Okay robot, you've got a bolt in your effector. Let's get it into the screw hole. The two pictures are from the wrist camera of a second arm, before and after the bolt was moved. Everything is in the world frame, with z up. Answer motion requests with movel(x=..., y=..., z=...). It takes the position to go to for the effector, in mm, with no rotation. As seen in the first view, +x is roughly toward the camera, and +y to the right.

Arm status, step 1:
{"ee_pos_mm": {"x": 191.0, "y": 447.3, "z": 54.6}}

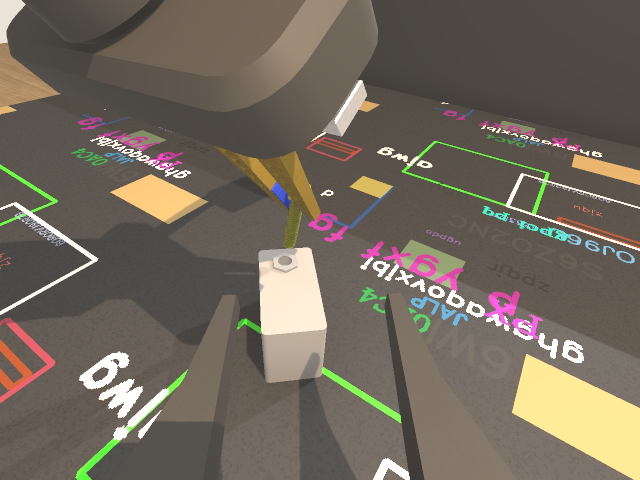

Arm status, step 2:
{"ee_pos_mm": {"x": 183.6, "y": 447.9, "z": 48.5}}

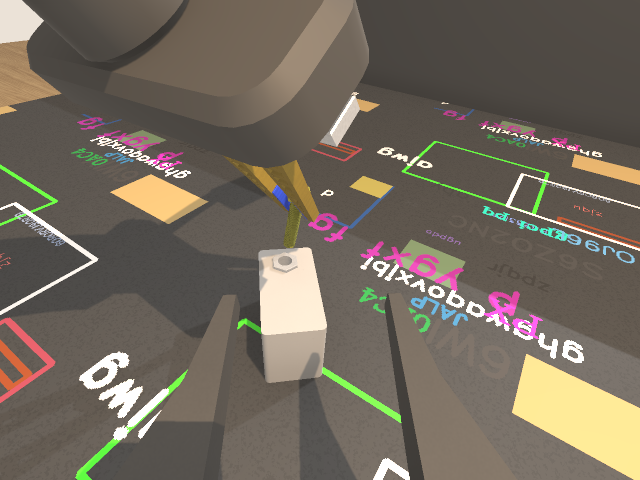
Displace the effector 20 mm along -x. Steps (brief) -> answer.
Now at {"x": 183.6, "y": 447.9, "z": 48.5}
Move by {"x": -20.0, "y": 0.0, "z": 0.0}
x: 183.6 - 20.0 = 163.6
y: 447.9 + 0.0 = 447.9
z: 48.5 + 0.0 = 48.5
Answer: movel(x=163.6, y=447.9, z=48.5)
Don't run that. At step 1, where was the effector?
{"x": 191.0, "y": 447.3, "z": 54.6}
